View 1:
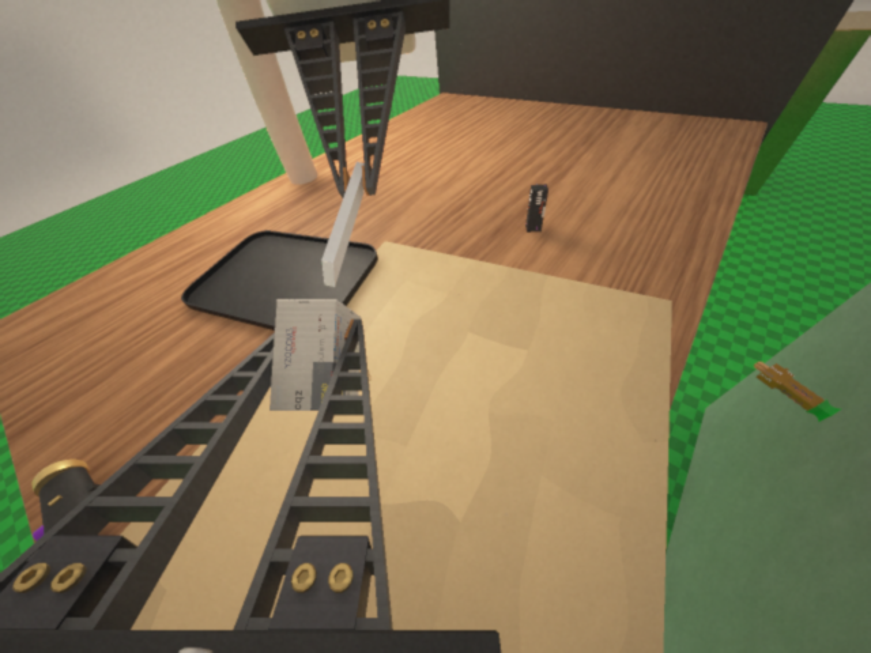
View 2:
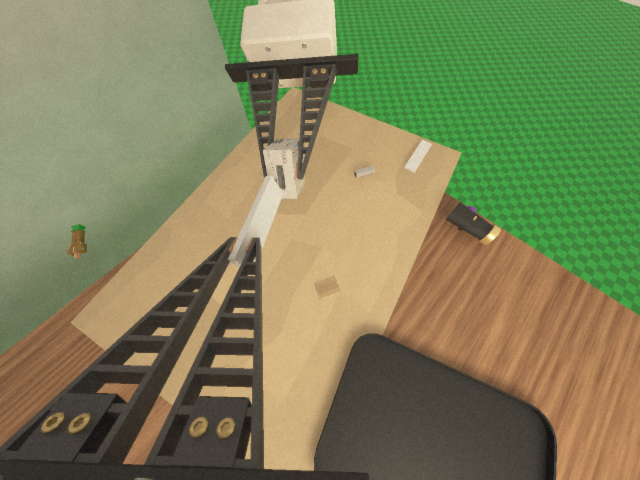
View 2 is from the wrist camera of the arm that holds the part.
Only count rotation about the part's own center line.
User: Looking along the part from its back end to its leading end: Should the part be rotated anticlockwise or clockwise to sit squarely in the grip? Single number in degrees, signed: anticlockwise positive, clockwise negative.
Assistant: -19
